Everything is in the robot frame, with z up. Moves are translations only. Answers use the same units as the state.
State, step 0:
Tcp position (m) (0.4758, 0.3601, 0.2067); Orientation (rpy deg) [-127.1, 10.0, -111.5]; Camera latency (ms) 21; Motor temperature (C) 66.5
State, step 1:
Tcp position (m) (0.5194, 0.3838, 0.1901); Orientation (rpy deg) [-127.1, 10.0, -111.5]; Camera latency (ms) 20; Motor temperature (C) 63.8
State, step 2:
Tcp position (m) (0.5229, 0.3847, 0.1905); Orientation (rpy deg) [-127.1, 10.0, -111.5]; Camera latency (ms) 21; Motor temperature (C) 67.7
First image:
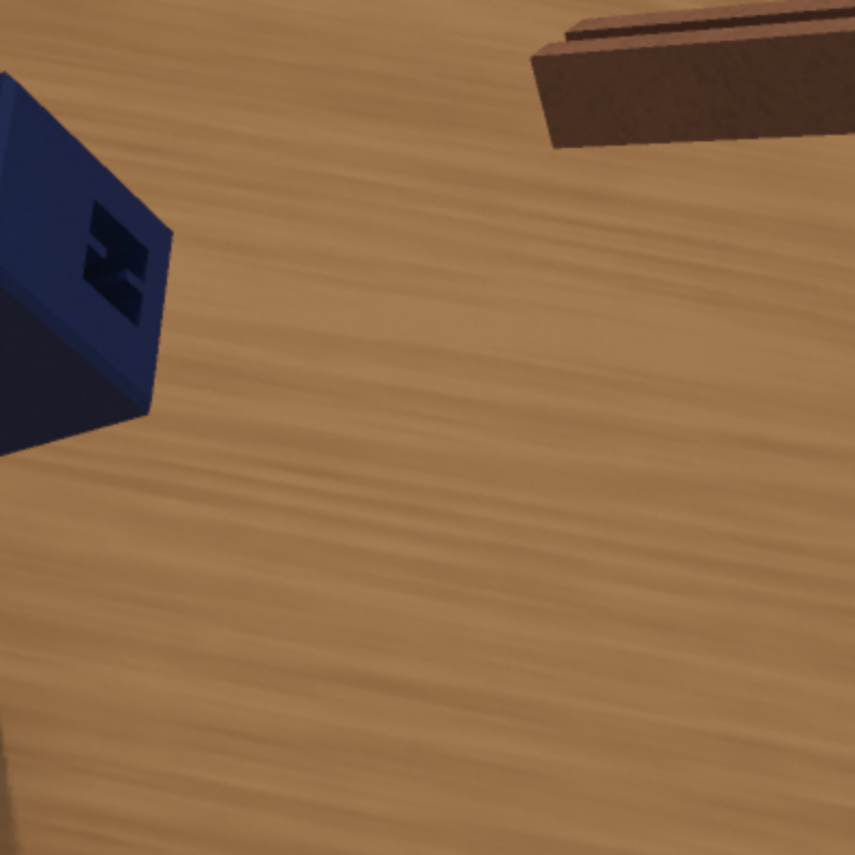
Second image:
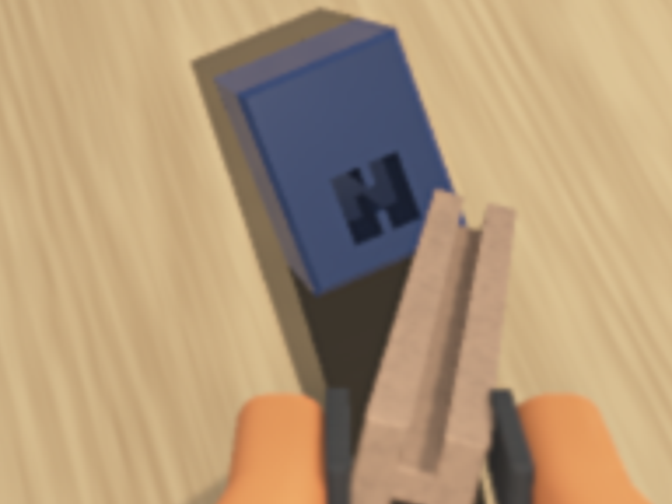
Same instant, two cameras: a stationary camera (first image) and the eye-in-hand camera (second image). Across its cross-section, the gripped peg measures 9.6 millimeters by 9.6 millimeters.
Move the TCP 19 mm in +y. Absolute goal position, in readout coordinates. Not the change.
(0.5229, 0.4037, 0.1905)
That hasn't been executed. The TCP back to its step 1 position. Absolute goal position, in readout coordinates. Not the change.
(0.5194, 0.3838, 0.1901)
